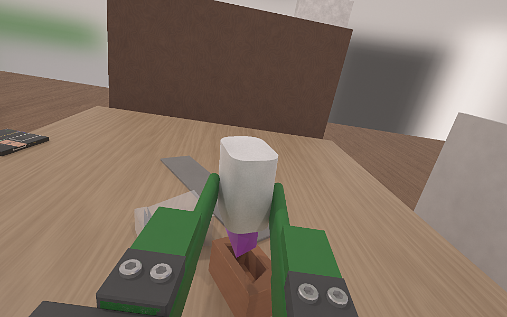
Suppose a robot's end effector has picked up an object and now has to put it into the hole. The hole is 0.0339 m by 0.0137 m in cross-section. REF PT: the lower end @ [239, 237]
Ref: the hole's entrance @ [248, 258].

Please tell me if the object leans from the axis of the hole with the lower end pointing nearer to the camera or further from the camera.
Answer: further
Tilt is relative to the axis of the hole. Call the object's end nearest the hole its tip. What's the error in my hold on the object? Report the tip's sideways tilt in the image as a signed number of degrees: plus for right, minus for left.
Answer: 4.0°
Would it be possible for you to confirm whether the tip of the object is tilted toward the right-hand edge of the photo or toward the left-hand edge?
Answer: It is tilted toward the right-hand edge.
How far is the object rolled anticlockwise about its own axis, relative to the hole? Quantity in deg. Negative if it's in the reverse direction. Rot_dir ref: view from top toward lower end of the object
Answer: -13.8
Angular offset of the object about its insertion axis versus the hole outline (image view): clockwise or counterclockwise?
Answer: clockwise
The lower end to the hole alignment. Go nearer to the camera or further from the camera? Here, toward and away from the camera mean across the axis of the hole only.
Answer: further
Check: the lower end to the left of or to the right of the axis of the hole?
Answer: left
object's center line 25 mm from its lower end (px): [242, 201]
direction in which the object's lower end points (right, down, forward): [-0.10, 0.92, 0.38]
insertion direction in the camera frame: [-0.17, 0.92, 0.35]
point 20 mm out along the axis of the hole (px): [253, 232]
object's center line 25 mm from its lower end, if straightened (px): [246, 201]
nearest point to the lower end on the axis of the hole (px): [252, 236]
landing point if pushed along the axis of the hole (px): [235, 259]
